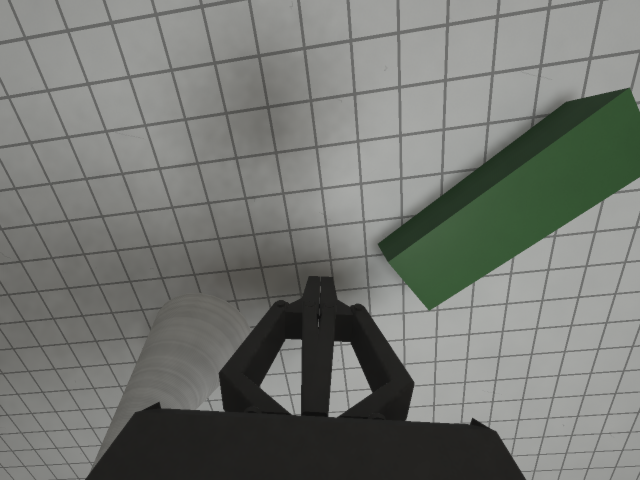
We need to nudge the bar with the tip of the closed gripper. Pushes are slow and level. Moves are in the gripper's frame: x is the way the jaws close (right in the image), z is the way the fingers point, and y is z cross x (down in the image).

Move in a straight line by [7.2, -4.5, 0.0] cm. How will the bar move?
It slides along with almost no turn.
